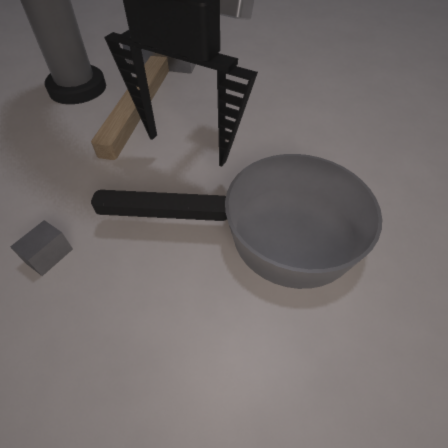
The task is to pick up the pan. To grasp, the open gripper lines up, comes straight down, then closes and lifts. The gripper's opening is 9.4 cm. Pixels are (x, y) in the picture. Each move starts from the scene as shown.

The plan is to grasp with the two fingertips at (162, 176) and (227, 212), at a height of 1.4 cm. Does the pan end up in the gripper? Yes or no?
No

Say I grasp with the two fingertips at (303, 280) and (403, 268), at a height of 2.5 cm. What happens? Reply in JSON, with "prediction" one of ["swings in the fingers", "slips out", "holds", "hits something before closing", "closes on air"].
{"prediction": "hits something before closing"}
